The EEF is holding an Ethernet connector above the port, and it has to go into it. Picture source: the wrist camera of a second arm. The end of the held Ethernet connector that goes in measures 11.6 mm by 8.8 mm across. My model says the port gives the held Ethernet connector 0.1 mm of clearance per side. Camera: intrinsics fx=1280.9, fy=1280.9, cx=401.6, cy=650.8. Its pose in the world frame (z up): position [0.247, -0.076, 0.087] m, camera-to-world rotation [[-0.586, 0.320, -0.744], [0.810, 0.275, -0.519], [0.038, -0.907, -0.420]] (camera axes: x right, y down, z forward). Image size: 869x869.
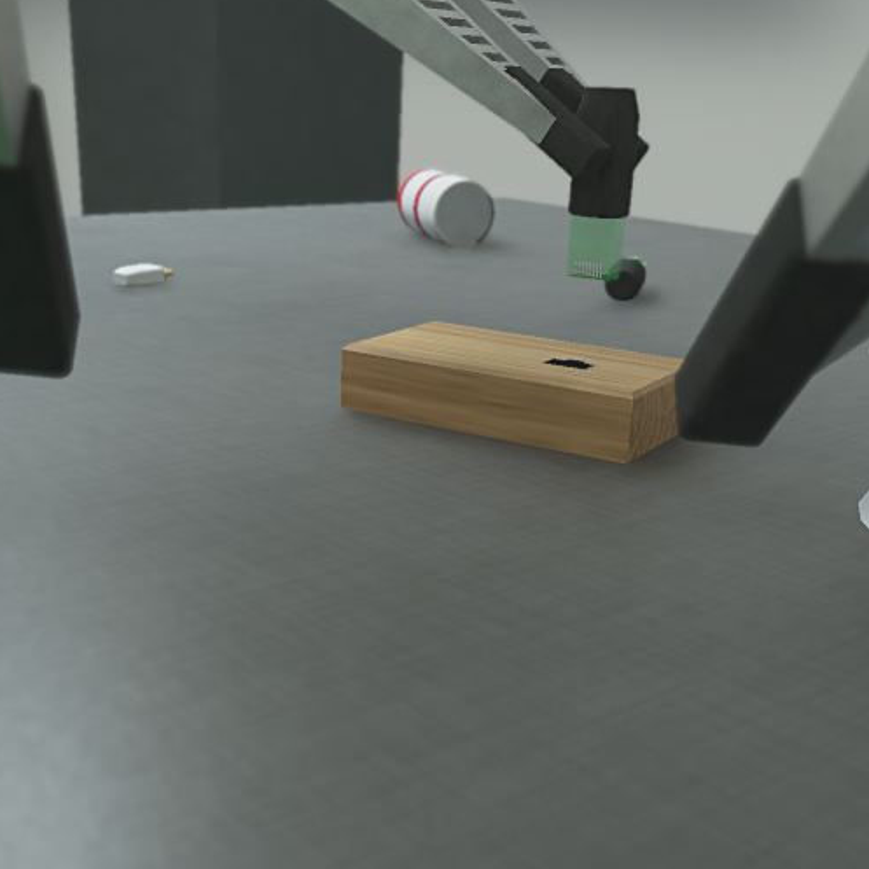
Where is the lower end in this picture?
[592, 276]
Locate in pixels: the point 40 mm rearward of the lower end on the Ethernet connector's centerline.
[608, 106]
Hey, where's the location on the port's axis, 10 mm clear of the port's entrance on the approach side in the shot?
[572, 324]
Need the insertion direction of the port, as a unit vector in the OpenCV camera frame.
[-0.04, 0.91, 0.42]
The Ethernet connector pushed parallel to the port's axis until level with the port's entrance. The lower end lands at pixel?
[584, 361]
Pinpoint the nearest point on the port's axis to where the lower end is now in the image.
[576, 278]
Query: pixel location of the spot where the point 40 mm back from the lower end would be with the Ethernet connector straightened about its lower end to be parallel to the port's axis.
[609, 106]
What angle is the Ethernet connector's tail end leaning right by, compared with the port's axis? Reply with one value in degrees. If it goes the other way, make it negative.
0
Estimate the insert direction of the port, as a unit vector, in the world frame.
[0.00, 0.00, -1.00]
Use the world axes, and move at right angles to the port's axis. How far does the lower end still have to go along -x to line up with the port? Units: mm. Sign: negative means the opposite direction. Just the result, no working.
-5.5
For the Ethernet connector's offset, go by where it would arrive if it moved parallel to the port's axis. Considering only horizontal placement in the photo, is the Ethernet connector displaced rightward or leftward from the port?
It's displaced rightward.
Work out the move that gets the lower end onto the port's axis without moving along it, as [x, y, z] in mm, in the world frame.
[5.5, -1.5, 0.0]
